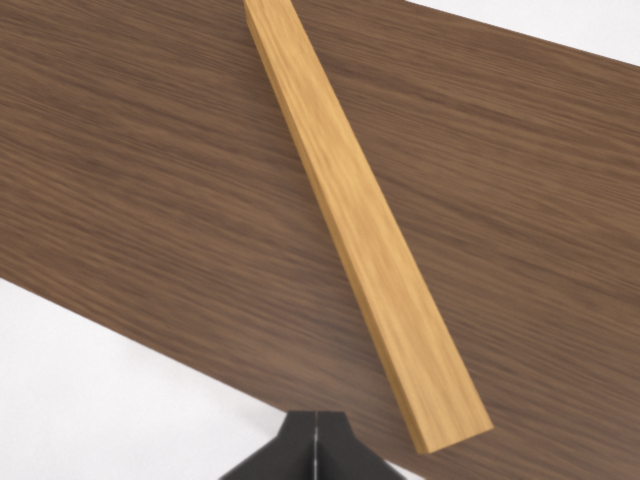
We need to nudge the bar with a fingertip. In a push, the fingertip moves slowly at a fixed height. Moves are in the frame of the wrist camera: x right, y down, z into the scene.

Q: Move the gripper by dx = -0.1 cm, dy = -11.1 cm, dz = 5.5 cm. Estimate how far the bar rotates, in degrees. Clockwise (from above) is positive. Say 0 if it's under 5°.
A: 0
